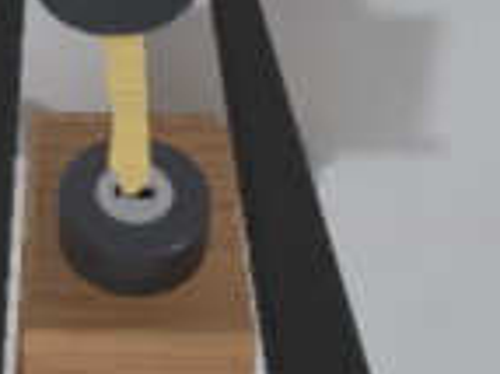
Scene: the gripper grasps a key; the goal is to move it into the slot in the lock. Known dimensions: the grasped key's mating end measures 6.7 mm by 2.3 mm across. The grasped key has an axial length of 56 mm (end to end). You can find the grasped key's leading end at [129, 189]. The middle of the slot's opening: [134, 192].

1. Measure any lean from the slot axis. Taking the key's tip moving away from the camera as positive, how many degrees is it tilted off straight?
-4.4°
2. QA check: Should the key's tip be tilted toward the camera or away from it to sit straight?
The tip should be tilted 4.4° away from the camera.
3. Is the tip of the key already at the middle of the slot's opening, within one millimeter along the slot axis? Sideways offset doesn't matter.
no
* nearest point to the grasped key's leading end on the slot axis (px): [136, 137]
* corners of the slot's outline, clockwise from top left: [113, 185], [155, 186], [156, 198], [113, 198]
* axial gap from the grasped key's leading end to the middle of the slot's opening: 12.4 mm
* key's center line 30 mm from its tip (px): [120, 29]
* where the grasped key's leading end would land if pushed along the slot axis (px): [127, 245]
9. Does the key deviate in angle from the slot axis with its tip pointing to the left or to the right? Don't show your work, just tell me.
right
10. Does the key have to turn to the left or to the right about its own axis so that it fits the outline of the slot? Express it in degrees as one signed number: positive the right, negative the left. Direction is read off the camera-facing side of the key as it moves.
-0.5
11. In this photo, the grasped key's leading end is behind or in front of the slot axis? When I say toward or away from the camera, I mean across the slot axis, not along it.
in front
